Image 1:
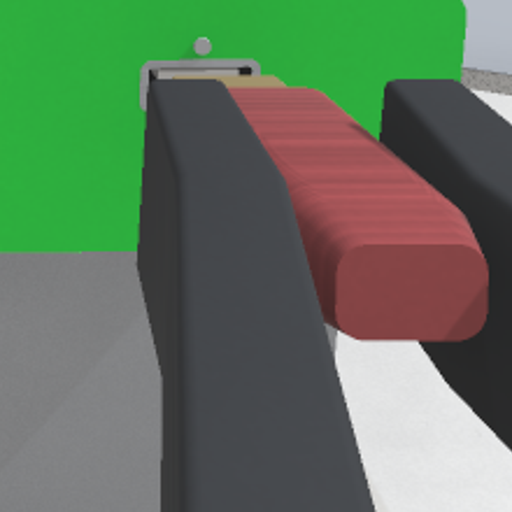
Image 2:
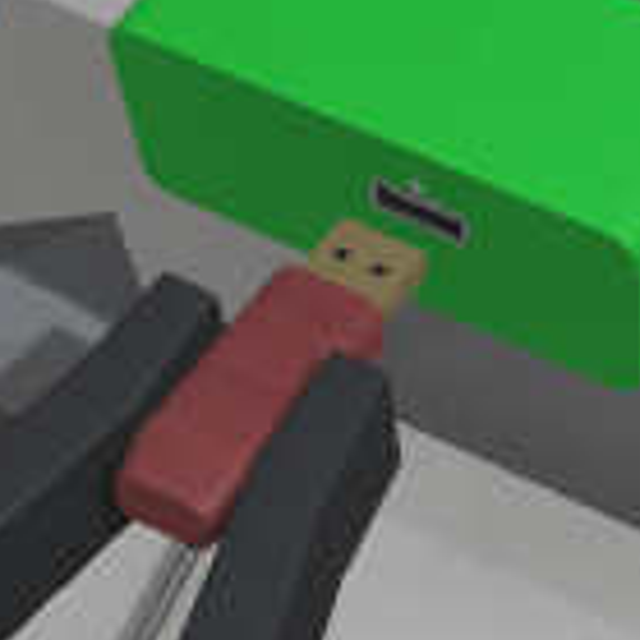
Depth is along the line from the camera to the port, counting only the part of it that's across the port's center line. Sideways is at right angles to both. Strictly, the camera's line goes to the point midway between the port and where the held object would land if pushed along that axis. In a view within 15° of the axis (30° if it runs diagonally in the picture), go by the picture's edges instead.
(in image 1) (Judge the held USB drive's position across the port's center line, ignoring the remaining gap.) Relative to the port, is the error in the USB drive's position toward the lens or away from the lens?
Toward the lens
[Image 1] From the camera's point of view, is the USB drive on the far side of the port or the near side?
The near side
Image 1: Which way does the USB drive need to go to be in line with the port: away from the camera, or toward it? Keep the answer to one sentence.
It needs to go away from the camera.
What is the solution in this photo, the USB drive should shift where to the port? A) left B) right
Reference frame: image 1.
A
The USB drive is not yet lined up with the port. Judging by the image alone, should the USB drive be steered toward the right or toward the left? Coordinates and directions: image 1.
Toward the left
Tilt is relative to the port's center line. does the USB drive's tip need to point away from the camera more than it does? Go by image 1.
no
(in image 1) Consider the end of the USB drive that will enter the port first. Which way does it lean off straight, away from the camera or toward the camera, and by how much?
Away from the camera, 8°
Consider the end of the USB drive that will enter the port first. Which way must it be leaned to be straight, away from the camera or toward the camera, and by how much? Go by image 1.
Toward the camera, 8°
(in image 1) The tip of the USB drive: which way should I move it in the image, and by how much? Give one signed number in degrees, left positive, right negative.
-5°
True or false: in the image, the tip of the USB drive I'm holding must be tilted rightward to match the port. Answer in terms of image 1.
True
